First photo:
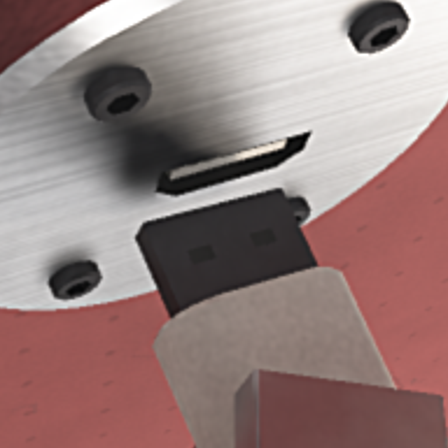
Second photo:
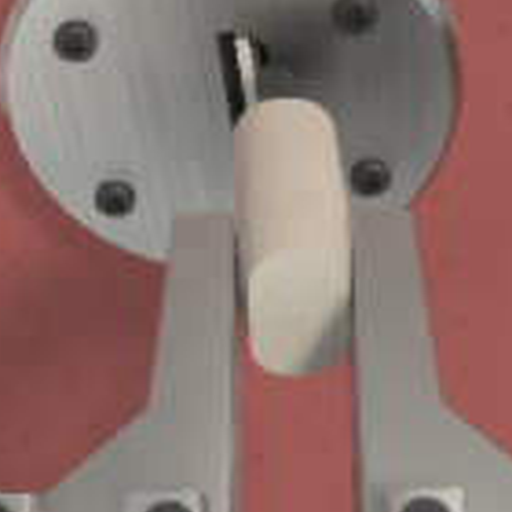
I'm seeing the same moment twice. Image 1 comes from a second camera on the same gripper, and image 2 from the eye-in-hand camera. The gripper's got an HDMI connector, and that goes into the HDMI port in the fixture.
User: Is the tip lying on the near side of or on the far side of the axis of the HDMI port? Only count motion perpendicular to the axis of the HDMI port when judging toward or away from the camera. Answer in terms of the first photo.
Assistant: Far side
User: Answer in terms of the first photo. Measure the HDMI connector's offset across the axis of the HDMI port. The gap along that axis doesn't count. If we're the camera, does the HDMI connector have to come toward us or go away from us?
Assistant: toward us
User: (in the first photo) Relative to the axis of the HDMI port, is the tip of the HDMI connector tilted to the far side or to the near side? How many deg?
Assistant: Near side, 4°
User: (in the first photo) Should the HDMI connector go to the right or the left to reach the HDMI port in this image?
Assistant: The right
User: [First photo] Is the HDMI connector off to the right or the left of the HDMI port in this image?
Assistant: The left
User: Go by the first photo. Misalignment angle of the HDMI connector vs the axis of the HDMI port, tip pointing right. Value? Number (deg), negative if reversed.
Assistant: 2
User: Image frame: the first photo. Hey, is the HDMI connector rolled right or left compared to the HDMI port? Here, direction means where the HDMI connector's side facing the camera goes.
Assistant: Right
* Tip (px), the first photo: (205, 214)
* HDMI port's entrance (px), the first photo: (232, 166)
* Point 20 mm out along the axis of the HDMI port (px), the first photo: (330, 363)
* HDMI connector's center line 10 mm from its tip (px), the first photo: (250, 314)
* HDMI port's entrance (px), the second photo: (248, 87)
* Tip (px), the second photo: (279, 118)
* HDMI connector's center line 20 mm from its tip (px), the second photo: (291, 237)
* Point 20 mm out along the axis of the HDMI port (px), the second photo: (241, 203)
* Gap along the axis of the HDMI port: 0.0022 m
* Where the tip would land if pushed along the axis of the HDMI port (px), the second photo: (280, 106)
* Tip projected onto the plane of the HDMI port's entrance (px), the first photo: (195, 193)
